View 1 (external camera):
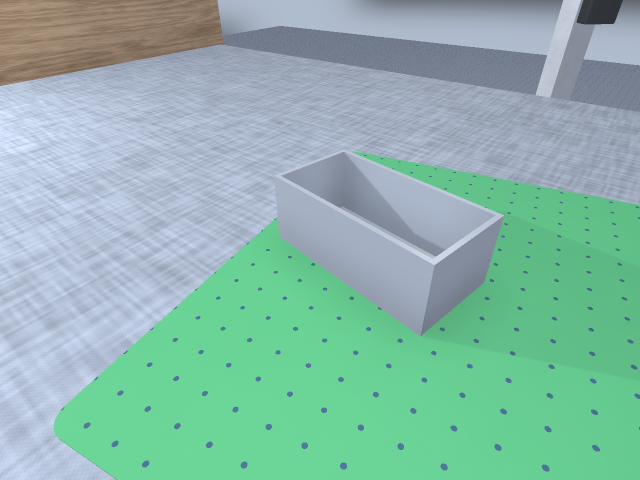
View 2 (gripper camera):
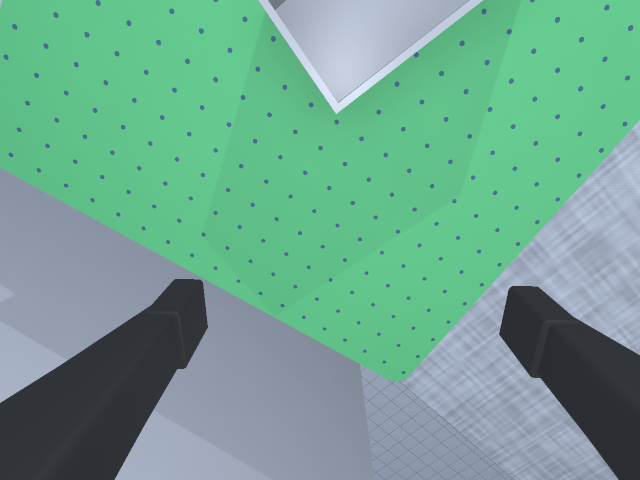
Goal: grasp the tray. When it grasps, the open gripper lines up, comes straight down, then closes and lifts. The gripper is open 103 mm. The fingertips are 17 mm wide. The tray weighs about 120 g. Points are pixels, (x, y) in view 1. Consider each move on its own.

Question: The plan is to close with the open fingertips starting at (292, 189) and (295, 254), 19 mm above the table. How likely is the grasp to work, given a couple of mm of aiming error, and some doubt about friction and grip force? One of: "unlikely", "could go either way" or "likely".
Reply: unlikely

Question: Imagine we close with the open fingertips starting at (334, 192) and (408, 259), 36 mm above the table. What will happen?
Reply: The fingers miss it, and close on air.

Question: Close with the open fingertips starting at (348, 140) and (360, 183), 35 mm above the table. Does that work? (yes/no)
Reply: no

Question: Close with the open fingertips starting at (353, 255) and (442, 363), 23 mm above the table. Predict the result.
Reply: A finger hits the tray on the way in.

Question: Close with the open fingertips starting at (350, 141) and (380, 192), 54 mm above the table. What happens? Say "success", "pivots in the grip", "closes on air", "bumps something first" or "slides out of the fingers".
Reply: success

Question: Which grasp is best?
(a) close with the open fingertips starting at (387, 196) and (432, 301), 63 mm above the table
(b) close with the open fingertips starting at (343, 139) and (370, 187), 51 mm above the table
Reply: (b)

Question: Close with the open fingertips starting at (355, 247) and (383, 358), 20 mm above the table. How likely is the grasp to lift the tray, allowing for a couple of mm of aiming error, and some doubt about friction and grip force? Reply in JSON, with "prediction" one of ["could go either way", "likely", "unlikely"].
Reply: {"prediction": "likely"}
